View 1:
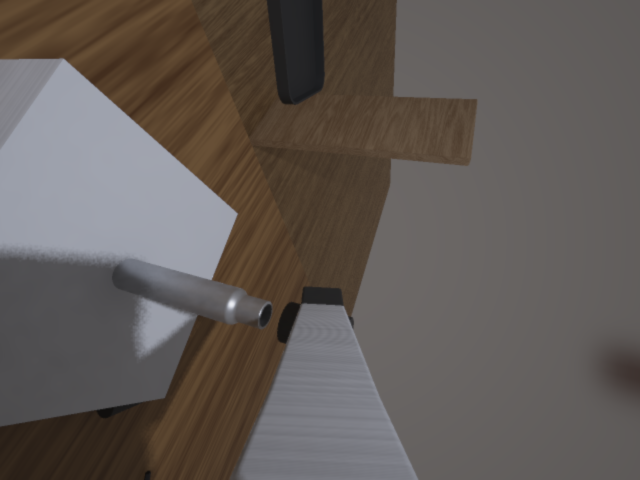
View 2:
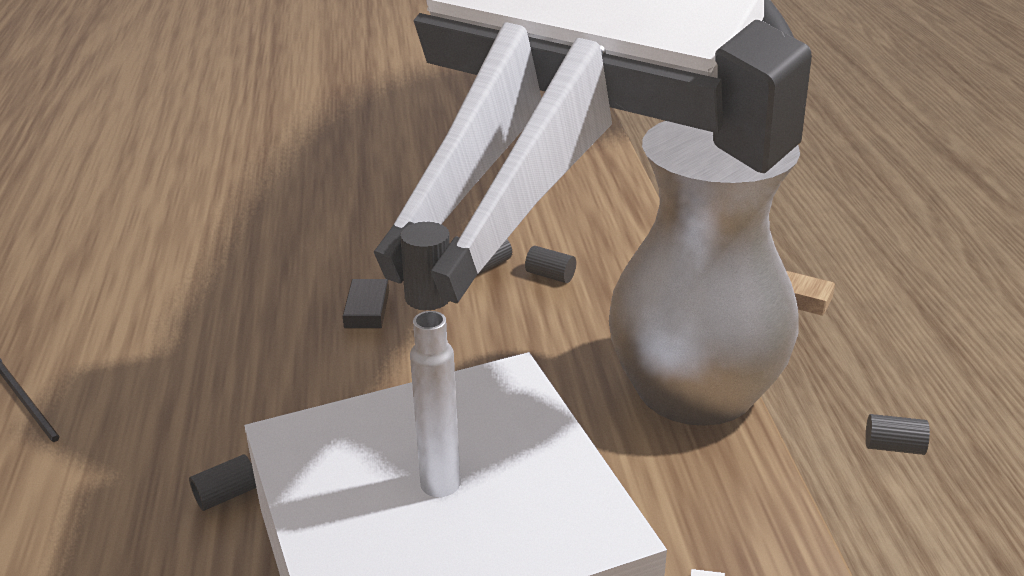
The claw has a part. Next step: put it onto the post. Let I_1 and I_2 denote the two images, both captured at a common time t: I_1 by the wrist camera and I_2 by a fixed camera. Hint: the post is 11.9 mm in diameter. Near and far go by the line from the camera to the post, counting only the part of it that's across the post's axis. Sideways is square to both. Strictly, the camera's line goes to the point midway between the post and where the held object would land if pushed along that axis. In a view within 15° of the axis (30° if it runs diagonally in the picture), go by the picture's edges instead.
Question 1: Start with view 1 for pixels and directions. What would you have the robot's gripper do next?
It's lined up and straight, so guide it straight on.

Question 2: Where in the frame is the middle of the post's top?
(266, 315)

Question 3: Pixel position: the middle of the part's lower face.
(286, 321)

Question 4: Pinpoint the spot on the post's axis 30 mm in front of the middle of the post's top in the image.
(332, 335)

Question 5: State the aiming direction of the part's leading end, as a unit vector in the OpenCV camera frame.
[-0.93, -0.17, 0.32]

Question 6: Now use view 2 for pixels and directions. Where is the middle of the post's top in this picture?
(429, 319)

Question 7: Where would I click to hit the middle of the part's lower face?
(428, 297)

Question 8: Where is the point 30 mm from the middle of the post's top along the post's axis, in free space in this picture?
(424, 248)

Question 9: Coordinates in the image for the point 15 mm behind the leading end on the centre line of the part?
(426, 261)

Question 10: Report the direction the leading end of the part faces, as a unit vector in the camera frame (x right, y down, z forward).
[0.00, 0.83, 0.56]

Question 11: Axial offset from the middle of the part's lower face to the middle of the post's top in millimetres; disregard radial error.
9.8 mm

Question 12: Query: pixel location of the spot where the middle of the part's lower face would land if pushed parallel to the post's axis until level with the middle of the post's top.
(429, 319)

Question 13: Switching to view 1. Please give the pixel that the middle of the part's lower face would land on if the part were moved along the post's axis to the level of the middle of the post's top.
(265, 315)
